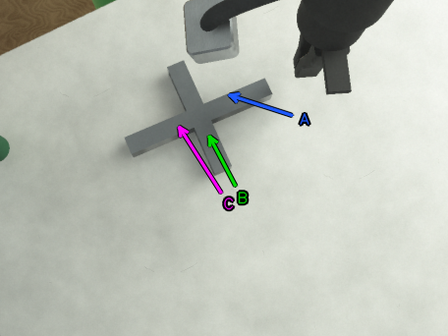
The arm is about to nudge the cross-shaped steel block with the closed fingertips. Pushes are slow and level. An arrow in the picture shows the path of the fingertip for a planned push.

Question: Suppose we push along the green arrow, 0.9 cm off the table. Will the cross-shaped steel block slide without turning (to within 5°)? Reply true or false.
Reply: true

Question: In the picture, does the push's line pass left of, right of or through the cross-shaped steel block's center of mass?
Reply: Through it

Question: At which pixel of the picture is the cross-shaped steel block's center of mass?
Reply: (198, 117)

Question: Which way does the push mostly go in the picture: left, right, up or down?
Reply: up

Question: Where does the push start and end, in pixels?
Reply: From (235, 185) to (209, 136)
